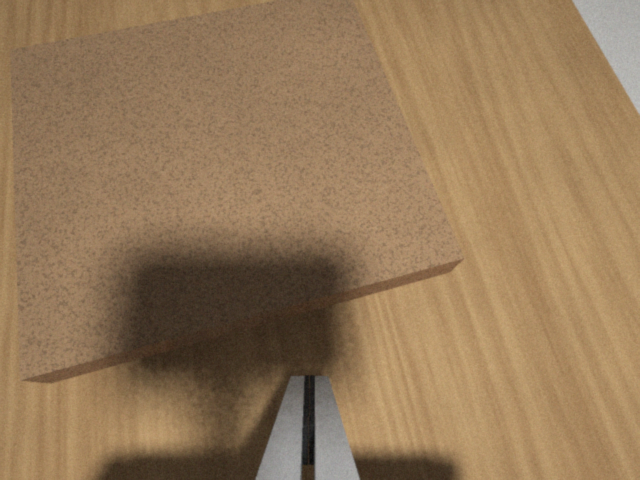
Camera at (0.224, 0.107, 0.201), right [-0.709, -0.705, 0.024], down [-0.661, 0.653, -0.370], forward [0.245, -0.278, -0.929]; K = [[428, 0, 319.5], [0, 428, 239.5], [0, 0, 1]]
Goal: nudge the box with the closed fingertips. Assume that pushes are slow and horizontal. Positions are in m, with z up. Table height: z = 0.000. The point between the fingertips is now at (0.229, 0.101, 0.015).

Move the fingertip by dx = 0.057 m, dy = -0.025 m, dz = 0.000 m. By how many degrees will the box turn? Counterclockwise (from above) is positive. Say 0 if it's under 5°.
0

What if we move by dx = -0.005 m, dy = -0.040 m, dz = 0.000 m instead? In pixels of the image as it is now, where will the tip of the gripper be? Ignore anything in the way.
(383, 331)

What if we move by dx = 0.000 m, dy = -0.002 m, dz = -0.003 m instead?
(311, 389)

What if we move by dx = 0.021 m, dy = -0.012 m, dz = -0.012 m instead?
(295, 338)
